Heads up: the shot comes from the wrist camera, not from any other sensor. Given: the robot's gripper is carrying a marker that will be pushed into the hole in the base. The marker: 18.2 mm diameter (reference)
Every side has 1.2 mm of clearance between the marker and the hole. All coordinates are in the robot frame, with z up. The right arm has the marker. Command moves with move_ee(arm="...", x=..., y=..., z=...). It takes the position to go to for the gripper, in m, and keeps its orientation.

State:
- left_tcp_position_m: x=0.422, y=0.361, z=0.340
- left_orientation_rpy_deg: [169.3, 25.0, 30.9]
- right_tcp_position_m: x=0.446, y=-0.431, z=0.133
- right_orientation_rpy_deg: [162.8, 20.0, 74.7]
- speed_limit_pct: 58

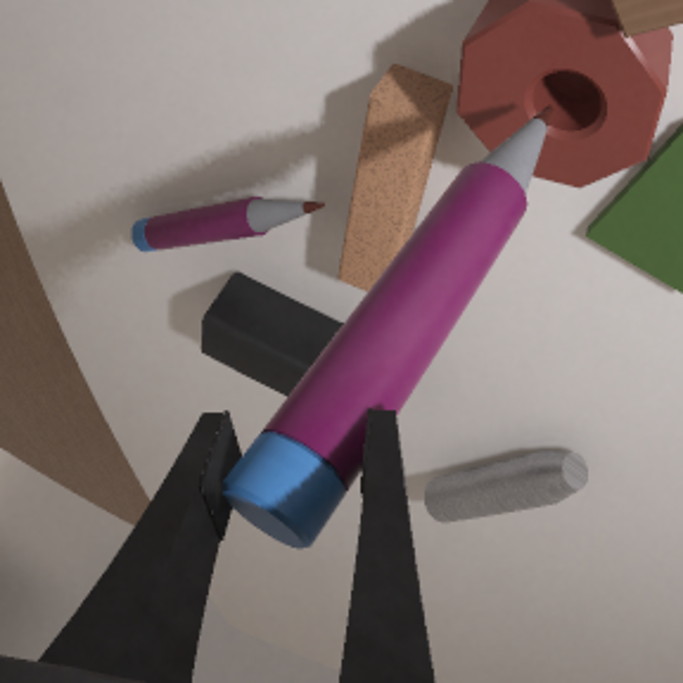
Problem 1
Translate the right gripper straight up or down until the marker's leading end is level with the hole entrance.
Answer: move_ee(arm="right", x=0.446, y=-0.431, z=0.123)

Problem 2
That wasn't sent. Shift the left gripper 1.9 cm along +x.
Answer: move_ee(arm="left", x=0.441, y=0.361, z=0.340)
